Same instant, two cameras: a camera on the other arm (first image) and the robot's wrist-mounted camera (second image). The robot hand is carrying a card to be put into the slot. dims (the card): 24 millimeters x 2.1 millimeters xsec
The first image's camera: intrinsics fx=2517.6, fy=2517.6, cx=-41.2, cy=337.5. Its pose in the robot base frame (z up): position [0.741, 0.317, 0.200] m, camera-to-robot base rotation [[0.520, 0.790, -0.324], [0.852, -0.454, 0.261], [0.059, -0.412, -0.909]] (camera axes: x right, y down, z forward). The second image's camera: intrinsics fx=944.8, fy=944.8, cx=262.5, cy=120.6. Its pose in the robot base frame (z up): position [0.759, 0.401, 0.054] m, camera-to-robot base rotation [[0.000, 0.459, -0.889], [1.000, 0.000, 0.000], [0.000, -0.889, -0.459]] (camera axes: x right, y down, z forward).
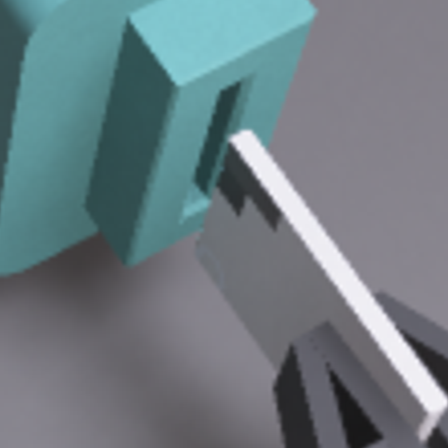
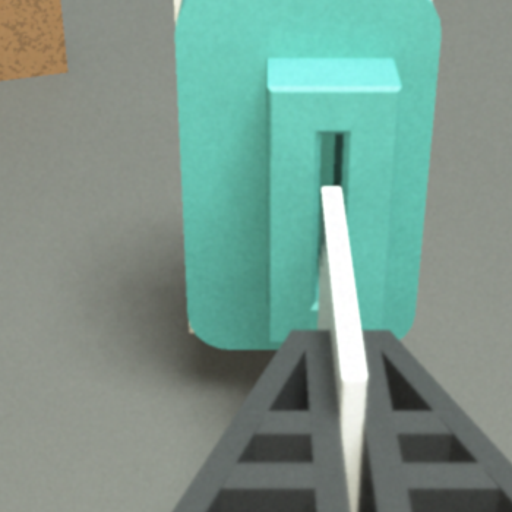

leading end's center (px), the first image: (218, 192)
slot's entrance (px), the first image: (216, 149)
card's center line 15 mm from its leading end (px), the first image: (306, 314)
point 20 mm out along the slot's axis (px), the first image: (335, 314)
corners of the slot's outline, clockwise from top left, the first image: (225, 91), (249, 78), (209, 202), (186, 214)
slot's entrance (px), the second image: (329, 225)
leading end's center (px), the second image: (327, 270)
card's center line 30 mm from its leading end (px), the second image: (347, 460)
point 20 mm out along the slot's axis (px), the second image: (341, 333)
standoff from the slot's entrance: 2.1 mm
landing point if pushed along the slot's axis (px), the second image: (326, 260)
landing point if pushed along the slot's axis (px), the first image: (207, 176)
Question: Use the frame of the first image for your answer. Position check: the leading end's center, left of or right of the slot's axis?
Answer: left
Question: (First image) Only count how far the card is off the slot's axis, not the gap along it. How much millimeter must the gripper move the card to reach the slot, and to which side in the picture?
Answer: 2.2 mm to the right
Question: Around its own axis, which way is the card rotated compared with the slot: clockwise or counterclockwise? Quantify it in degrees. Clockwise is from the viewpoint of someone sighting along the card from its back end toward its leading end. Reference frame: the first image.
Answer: 0°
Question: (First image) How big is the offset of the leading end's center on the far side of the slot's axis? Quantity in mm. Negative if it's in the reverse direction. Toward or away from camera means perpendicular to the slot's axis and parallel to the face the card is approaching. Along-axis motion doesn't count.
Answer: 4.7
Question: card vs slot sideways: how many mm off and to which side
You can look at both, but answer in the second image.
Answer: 0.8 mm, left
